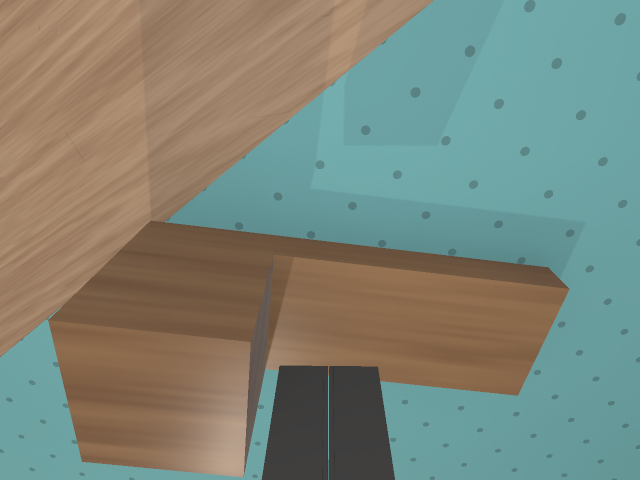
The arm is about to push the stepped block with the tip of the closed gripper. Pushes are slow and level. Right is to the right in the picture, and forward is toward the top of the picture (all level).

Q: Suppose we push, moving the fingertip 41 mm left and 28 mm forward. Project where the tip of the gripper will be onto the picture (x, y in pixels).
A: (167, 304)

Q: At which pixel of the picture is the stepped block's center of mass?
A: (275, 329)

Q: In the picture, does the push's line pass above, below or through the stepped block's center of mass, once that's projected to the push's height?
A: Above it

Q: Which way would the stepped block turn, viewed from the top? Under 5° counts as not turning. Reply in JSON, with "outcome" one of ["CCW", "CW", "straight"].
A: {"outcome": "CCW"}

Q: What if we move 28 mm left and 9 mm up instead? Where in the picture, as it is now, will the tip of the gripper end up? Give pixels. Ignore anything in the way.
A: (223, 411)

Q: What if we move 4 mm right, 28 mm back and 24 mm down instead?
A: (337, 392)

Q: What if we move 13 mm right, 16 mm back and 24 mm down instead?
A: (365, 368)
